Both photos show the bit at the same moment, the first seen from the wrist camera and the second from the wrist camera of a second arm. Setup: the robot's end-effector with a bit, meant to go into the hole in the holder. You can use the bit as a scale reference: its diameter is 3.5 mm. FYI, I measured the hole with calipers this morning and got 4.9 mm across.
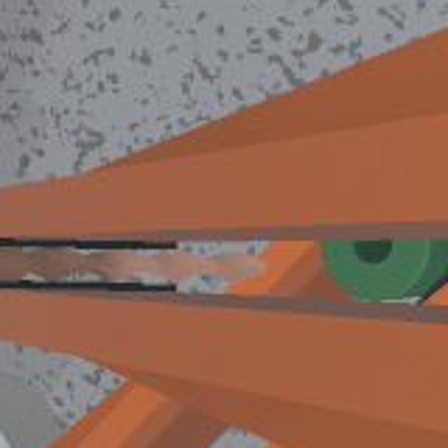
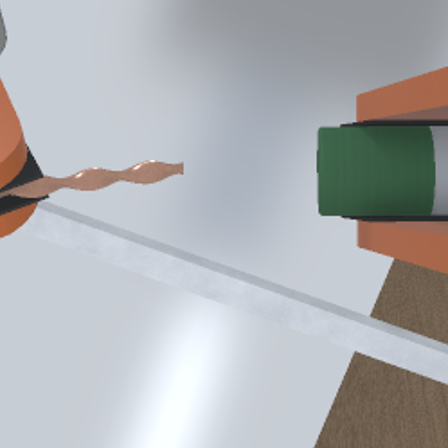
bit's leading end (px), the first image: [255, 268]
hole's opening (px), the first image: [372, 242]
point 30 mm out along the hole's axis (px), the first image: [212, 254]
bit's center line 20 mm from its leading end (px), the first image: [121, 265]
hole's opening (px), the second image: [318, 171]
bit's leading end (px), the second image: [183, 168]
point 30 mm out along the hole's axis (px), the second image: [122, 172]
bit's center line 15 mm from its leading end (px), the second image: [85, 180]
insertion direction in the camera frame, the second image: [1.00, -0.01, -0.09]
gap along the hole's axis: 20.4 mm
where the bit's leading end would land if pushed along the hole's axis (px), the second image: [319, 167]
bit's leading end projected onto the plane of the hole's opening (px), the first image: [360, 259]
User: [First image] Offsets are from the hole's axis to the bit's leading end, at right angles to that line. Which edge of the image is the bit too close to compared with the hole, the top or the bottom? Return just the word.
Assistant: bottom
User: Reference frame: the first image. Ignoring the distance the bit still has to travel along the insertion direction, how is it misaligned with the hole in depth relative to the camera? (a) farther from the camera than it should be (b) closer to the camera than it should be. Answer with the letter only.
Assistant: a
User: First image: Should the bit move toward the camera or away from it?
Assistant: toward
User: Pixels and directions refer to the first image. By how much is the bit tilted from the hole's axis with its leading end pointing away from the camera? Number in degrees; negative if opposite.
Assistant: -6
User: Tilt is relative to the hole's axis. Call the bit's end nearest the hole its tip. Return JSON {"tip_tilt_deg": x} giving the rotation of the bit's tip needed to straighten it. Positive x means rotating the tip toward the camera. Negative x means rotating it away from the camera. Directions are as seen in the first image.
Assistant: {"tip_tilt_deg": -6}
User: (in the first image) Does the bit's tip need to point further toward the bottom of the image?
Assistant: No
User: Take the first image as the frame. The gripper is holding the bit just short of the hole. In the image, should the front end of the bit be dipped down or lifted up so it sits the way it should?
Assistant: up
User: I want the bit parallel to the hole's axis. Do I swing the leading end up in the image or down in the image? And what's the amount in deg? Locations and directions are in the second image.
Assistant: 7° down
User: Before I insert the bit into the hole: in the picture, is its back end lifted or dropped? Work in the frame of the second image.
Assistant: Dropped
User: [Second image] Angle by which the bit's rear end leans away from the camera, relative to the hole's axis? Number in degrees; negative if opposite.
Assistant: -3
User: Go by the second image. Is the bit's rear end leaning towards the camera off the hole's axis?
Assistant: yes
